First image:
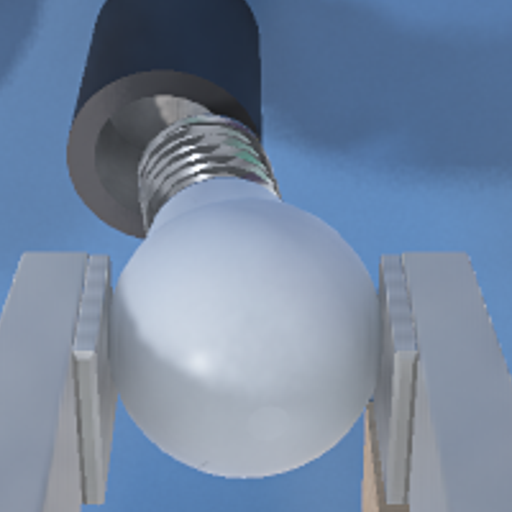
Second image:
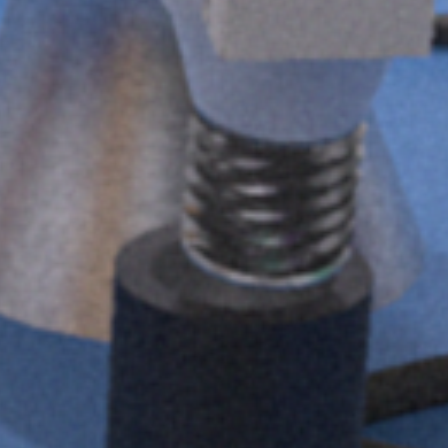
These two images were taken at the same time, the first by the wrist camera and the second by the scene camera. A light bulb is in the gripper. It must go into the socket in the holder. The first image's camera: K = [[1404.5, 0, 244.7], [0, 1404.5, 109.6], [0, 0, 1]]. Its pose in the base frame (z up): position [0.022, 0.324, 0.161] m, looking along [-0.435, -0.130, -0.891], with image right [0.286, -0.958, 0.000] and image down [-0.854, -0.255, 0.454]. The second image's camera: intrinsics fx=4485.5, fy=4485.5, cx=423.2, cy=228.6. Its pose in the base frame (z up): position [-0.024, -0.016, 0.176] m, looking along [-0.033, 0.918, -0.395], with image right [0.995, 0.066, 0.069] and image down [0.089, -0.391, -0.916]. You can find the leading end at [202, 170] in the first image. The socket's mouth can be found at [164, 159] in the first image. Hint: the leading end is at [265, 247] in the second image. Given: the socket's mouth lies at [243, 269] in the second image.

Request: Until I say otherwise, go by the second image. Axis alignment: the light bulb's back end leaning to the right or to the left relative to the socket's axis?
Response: Right
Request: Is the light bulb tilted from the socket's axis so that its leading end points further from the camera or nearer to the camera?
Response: Further
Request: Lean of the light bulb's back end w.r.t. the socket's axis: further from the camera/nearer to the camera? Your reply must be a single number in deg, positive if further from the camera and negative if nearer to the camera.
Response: -9
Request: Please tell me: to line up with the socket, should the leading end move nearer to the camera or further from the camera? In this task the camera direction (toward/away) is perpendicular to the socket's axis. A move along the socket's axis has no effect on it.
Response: Further
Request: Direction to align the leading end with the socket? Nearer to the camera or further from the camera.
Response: Further
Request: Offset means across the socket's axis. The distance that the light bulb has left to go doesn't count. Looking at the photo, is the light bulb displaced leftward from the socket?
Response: No
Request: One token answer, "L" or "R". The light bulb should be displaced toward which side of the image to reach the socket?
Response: L
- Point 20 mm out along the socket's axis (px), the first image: [153, 262]
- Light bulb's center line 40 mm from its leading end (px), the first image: [266, 416]
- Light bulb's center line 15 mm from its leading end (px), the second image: [281, 83]
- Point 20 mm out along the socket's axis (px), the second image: [257, 37]
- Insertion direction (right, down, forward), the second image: [-0.07, 0.92, 0.39]
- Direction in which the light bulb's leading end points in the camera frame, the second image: [-0.10, 0.84, 0.53]
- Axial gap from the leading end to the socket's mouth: 4 mm
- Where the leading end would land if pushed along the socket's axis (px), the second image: [262, 290]
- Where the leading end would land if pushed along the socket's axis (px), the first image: [203, 152]
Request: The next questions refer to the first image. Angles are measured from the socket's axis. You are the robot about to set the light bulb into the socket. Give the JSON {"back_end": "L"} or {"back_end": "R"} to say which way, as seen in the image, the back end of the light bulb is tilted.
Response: {"back_end": "R"}
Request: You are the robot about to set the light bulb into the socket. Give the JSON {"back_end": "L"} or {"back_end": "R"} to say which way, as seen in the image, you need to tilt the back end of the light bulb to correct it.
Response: {"back_end": "L"}
